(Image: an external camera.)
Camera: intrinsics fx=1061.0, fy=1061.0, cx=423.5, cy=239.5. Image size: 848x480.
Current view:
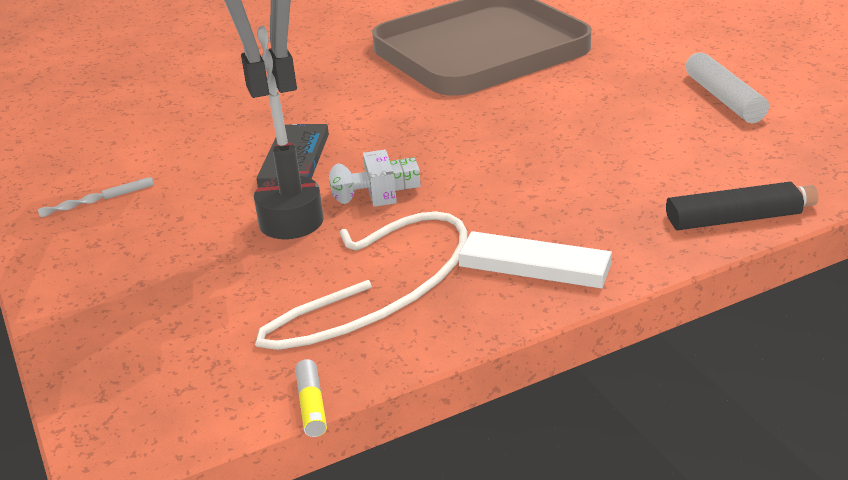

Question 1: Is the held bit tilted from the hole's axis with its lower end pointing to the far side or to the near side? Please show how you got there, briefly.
If it were straight, the held bit would be seen about 62° from end-on
It's seen about 61° from end-on
Its tail end leans 62 - 61 = 1° to the near side, so its lower end points to the far side
=> far side
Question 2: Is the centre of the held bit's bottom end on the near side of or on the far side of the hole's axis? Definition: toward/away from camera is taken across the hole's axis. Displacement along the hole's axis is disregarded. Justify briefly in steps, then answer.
Lower end at x=282, y=143, hole at x=284, y=147
Gap along the axis ≈ 1.3 mm
Pushed straight in, it lands at x=283, y=145
Its miss has a component of 2.4 px to the far side
Scale that way ≈ 0.82 px/mm
Offset = 2.4 / 0.82 = 2.9 mm
=> far side
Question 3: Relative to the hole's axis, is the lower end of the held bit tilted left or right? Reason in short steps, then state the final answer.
Lower end at x=282, y=143
50 mm back along its center line: x=268, y=65
If it were straight, that would be at x=270, y=63
The difference has a component of 2.4 px left
At about 1.83 px/mm, that's 2.4 / 1.83 = 1.3 mm
Its tail end leans asin(1.3 / 50) = 1° that way, so its lower end points right
=> right
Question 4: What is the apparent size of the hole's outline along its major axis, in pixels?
11
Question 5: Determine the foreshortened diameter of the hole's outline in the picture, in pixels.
5
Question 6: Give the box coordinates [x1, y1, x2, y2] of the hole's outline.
[278, 145, 289, 150]
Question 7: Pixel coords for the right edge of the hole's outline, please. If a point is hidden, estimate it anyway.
x=289, y=147
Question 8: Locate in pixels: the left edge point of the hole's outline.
x=278, y=148
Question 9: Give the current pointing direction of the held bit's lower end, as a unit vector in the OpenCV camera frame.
[0.08, 0.81, 0.58]
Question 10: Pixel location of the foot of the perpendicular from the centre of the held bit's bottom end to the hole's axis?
x=283, y=145
